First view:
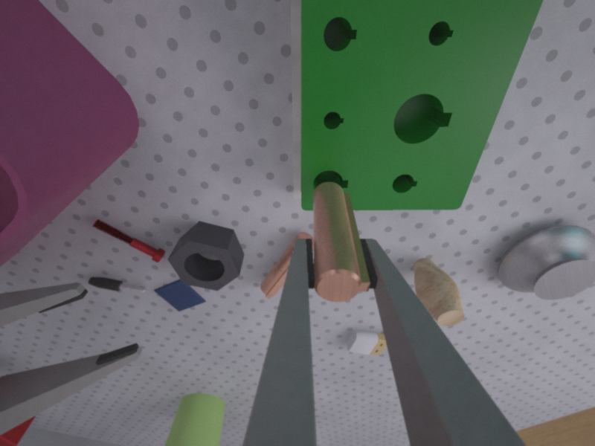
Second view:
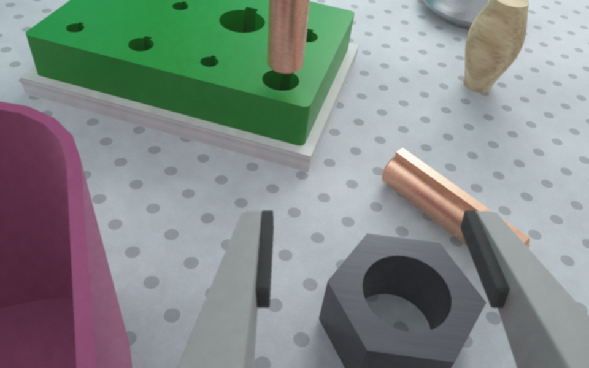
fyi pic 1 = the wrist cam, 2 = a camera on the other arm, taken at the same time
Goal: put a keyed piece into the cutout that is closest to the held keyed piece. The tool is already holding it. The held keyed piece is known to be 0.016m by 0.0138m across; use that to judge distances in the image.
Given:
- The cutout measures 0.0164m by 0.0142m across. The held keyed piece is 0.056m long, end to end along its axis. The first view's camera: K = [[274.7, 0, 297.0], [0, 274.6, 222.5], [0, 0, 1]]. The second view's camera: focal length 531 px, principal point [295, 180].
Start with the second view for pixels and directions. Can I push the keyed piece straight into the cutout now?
Not yet. Tilt the keyed piece's rear end 2 degrees away from the camera, pivoting on its tip. Move the keyed piece 1.1 mm left and 0.9 mm away from the camera. Then guide it straight in.
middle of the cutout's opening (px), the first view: [328, 184]
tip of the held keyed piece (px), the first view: [328, 194]
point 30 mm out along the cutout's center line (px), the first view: [335, 220]
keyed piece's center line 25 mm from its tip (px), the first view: [331, 226]
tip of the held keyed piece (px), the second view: [285, 64]
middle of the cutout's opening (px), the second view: [280, 79]
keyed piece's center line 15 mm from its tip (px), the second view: [287, 28]
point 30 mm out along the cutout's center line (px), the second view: [287, 6]
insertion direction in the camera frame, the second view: [-0.09, 0.70, 0.70]
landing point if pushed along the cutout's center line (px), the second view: [283, 81]
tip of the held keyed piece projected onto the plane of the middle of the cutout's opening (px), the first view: [326, 186]
